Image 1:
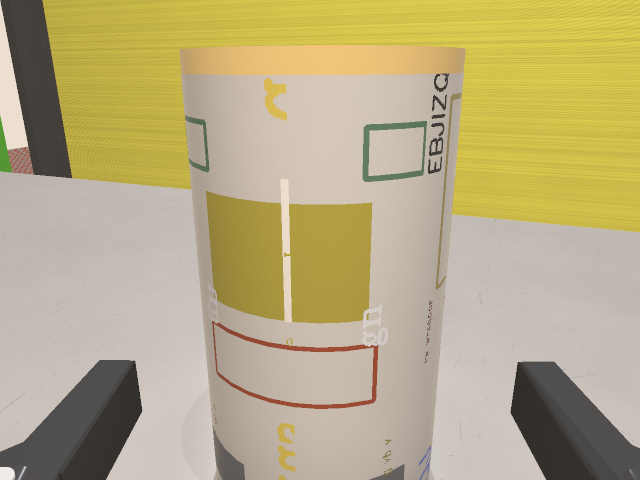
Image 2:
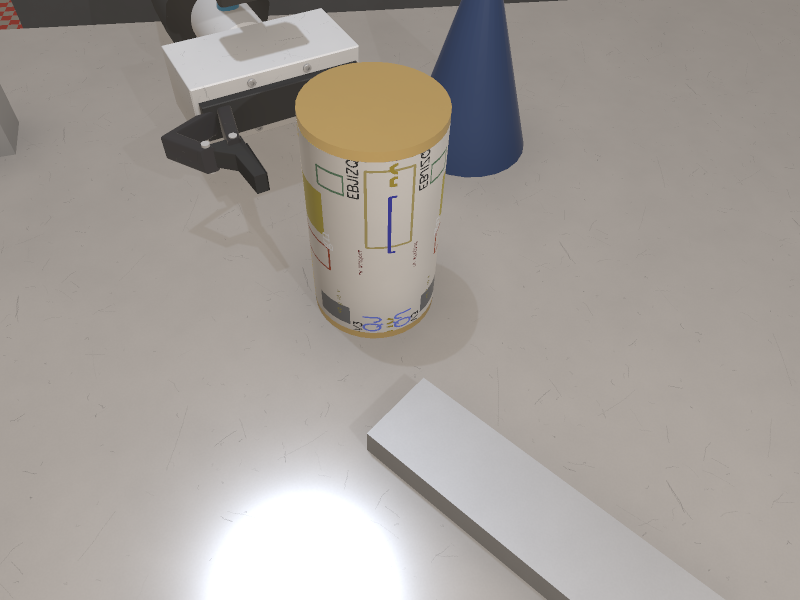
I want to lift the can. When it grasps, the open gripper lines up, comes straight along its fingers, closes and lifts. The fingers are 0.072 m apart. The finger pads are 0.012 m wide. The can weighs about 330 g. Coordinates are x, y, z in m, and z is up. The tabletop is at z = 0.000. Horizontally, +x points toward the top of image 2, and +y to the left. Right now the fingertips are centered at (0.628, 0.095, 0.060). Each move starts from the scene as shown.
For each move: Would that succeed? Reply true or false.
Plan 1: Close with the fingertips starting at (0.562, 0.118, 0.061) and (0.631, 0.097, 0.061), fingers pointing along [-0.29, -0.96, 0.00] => false
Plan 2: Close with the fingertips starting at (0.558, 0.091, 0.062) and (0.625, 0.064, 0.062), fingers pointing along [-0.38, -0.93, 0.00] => true
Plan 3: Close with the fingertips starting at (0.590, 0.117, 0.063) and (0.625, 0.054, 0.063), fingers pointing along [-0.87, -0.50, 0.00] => false
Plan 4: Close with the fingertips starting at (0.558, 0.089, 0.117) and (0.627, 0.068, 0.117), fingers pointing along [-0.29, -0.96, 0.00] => true
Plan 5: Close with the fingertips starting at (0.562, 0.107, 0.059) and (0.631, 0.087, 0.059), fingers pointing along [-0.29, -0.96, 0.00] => false
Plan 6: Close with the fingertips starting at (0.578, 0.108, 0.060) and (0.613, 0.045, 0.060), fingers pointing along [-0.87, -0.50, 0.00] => true
